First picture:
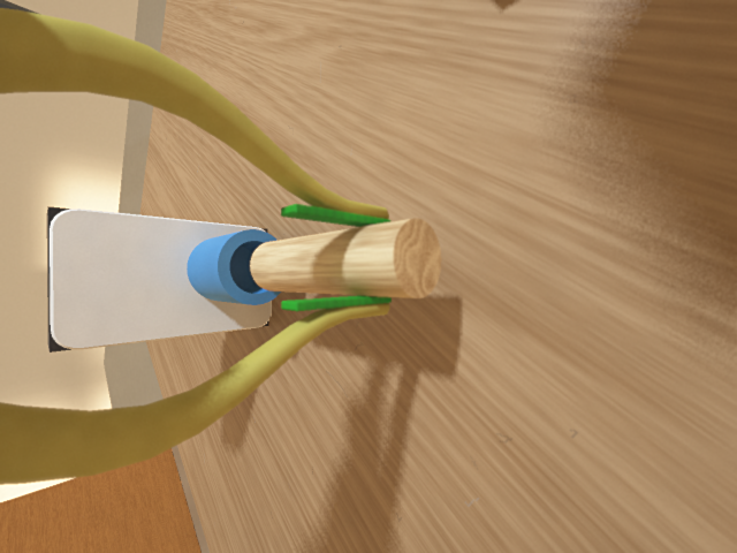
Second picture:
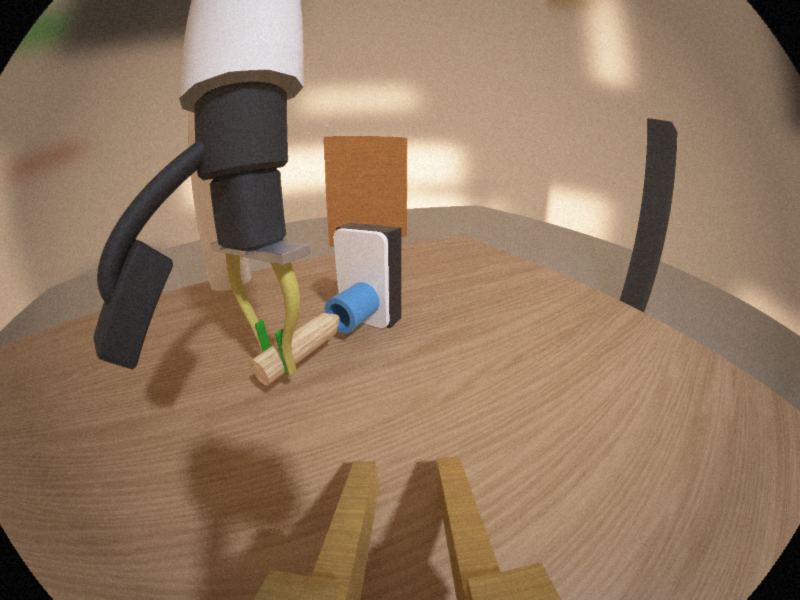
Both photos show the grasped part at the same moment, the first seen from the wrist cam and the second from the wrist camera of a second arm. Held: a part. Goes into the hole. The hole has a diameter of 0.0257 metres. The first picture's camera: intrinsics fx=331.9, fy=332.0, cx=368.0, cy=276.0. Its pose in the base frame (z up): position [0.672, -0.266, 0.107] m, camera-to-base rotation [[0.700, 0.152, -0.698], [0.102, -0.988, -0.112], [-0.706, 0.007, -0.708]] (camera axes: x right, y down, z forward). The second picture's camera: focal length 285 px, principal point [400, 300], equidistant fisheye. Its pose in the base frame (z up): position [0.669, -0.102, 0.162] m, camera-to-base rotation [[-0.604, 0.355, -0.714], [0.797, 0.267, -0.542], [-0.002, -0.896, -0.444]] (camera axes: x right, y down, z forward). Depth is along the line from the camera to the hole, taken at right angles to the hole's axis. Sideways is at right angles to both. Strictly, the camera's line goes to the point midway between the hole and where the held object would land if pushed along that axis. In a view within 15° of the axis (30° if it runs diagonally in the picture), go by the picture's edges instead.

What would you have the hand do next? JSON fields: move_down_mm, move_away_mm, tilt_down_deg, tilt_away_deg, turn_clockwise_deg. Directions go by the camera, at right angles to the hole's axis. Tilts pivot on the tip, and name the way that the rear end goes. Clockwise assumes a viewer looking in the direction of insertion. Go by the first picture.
{"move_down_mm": 0.0, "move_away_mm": 0.0, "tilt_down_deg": 0, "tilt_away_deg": 0, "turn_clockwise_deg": 0}
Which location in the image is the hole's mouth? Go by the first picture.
[256, 267]
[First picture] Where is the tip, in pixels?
[259, 267]
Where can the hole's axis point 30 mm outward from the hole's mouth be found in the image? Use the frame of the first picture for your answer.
[289, 265]
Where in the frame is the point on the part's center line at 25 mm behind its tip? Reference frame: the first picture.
[287, 265]
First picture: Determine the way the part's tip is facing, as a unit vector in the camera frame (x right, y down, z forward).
[-0.71, 0.01, 0.71]
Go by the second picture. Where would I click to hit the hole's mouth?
[339, 316]
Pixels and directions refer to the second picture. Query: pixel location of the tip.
[336, 317]
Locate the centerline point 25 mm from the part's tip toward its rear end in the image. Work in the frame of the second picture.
[319, 330]
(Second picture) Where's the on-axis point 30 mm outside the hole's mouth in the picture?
[317, 331]
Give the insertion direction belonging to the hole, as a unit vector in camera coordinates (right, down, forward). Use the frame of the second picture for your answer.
[0.47, -0.39, 0.79]
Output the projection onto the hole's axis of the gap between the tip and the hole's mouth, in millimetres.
3
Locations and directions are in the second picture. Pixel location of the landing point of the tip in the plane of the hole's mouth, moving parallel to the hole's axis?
[339, 316]
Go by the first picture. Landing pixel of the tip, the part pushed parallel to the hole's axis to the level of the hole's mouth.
[256, 267]
